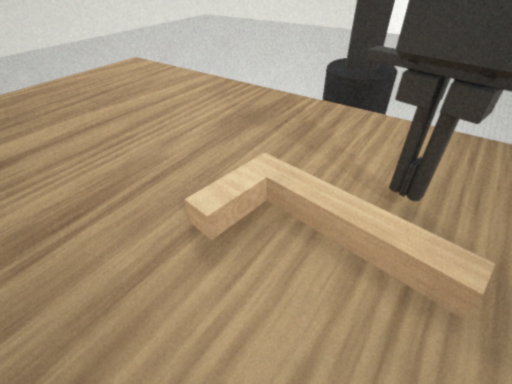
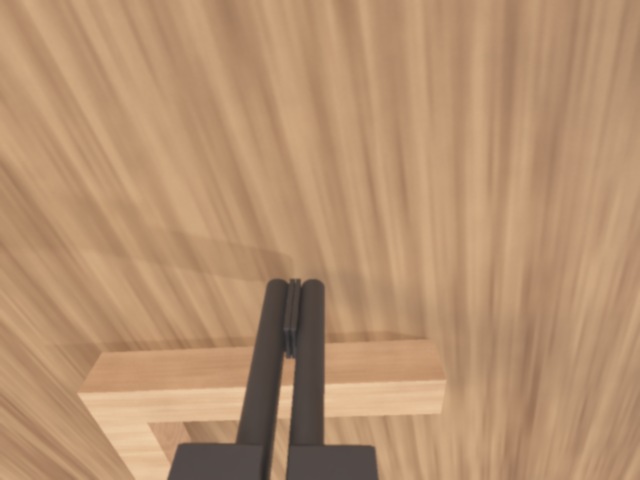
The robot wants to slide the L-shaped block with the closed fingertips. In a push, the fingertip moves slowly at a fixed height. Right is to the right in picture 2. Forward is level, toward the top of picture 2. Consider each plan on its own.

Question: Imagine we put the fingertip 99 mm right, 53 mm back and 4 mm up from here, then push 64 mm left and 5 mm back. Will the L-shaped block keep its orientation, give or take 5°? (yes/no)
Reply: yes

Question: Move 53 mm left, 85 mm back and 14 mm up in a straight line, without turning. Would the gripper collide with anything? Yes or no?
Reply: Yes

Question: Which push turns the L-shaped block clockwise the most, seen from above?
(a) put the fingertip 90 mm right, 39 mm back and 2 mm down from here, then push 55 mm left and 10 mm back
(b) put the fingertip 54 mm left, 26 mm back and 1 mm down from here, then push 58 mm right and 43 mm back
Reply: (b)

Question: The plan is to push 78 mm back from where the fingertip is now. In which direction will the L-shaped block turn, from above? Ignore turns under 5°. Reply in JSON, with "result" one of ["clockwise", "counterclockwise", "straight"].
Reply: {"result": "clockwise"}

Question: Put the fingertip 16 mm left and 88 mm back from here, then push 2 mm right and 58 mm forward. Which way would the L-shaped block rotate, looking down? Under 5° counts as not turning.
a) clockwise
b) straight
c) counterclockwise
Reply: c

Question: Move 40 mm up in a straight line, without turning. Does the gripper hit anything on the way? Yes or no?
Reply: No
